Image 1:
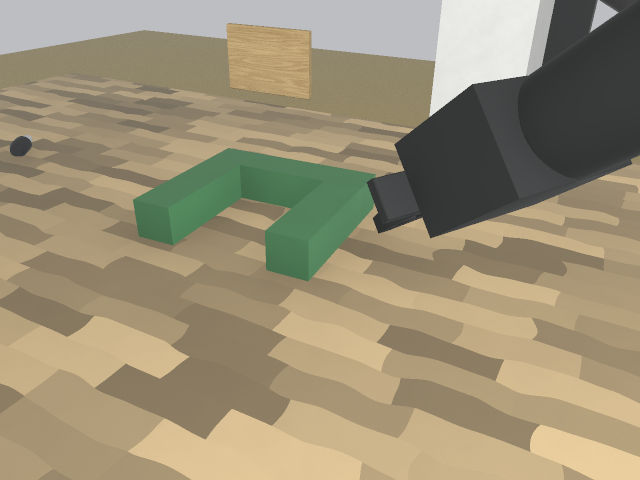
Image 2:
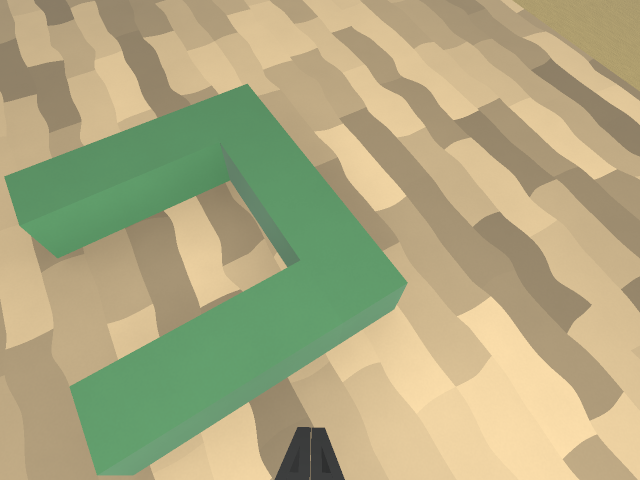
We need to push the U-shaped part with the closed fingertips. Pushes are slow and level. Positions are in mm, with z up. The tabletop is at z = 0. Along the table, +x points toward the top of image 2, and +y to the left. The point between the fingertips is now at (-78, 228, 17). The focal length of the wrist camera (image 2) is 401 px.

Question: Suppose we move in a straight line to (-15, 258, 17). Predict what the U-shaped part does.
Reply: It slides along with almost no turn.

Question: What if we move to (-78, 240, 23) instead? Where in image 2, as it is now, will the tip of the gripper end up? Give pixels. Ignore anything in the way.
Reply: (272, 439)

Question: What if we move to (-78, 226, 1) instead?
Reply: (316, 443)
